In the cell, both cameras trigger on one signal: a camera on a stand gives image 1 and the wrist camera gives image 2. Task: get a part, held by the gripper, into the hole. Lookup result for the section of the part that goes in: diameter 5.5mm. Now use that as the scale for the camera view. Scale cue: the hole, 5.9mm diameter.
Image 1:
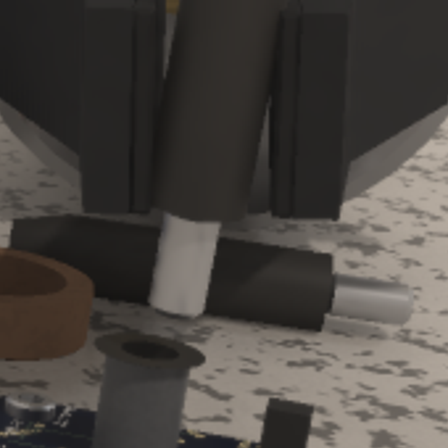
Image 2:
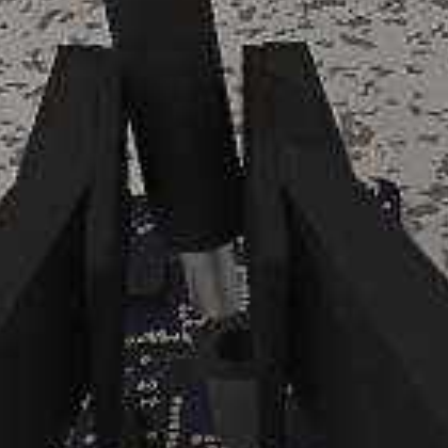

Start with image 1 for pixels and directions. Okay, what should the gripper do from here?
Move the part 2 mm left and 1 mm away from the camera. Then guide it straight in.
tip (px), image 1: [174, 313]
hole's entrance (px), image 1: [149, 351]
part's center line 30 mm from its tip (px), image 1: [231, 13]
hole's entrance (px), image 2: [240, 344]
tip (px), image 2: [218, 308]
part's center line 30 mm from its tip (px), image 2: [169, 64]
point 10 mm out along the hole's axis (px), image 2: [228, 271]
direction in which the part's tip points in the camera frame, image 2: [0.15, 0.85, 0.50]
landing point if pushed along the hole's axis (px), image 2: [224, 341]
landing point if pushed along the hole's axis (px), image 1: [167, 356]
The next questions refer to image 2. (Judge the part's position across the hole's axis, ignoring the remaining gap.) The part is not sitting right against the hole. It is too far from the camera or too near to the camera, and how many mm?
Too far from the camera, by 1 mm.
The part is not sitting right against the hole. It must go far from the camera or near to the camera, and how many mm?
Near to the camera, by 1 mm.
